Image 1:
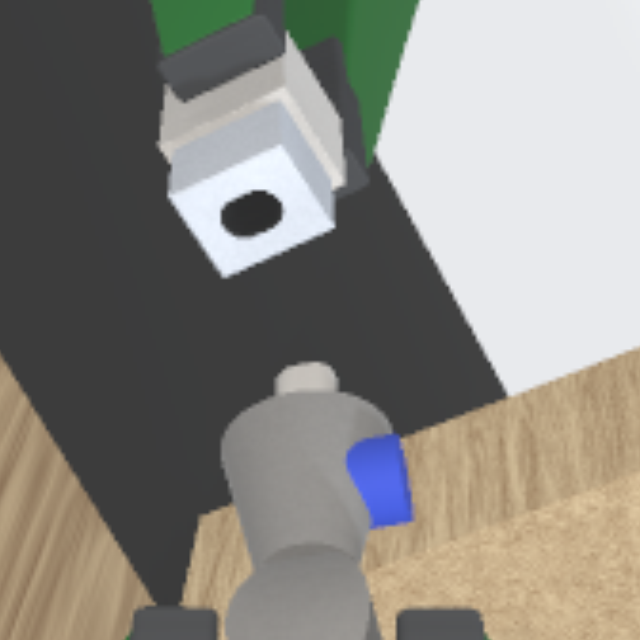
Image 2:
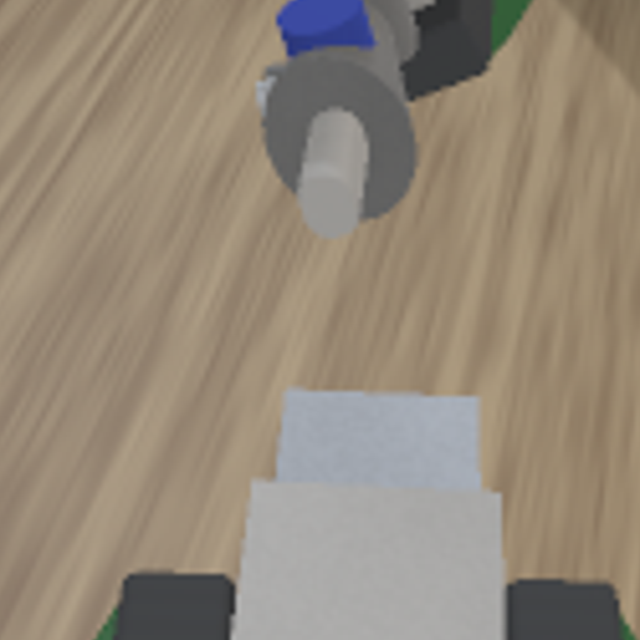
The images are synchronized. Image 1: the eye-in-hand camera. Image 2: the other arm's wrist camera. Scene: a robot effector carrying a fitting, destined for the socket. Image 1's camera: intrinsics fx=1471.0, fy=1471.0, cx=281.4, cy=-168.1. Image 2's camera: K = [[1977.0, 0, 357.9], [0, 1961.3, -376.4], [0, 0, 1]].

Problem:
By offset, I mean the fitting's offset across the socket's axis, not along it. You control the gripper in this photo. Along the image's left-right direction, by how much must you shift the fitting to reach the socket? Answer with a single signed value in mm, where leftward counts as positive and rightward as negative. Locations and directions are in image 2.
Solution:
-6 mm

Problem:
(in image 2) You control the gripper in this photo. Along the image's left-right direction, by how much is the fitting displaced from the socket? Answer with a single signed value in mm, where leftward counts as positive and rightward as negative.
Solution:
+6 mm

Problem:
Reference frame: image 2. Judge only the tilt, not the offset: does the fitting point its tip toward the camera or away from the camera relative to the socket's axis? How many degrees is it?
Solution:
0°

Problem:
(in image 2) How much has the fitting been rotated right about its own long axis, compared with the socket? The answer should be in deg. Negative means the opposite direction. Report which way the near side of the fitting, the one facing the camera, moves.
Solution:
-16

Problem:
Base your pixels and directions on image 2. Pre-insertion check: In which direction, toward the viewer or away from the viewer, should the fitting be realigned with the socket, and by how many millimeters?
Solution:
Away from the viewer, 4 mm

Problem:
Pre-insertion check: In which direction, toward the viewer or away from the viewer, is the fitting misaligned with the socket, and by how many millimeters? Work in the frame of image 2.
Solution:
Toward the viewer, 4 mm

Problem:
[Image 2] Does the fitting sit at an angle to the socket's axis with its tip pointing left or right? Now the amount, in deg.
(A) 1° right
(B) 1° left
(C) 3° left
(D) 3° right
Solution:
C

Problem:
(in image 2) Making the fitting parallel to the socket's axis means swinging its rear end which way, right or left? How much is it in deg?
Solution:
3° left

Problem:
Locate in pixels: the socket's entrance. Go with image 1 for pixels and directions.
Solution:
(251, 214)

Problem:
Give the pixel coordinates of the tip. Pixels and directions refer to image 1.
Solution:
(306, 381)

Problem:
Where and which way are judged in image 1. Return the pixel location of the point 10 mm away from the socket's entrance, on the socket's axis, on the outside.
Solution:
(250, 262)

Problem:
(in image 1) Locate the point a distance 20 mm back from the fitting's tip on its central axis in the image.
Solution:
(306, 511)

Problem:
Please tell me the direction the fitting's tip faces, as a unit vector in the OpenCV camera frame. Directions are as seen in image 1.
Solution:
[0.01, -0.33, 0.94]

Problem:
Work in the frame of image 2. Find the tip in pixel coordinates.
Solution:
(327, 207)

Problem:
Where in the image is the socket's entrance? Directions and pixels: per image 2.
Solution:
(381, 474)

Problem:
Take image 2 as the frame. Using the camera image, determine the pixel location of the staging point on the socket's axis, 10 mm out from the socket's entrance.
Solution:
(386, 384)

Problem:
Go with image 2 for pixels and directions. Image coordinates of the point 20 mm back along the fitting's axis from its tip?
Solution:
(349, 83)

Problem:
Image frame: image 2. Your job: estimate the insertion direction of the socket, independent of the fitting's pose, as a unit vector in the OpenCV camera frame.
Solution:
[-0.05, 0.36, -0.93]

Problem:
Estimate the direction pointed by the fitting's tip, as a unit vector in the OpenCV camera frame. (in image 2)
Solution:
[-0.10, 0.36, -0.93]

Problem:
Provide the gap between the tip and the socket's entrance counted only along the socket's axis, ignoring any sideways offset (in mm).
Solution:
28

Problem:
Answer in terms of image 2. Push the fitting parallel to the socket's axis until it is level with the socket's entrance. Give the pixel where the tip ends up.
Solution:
(304, 428)

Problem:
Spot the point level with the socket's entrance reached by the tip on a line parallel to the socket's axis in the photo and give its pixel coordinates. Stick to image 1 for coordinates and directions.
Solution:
(301, 234)

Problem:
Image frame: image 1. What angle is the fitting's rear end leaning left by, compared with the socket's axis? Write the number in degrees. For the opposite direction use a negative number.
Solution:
+1
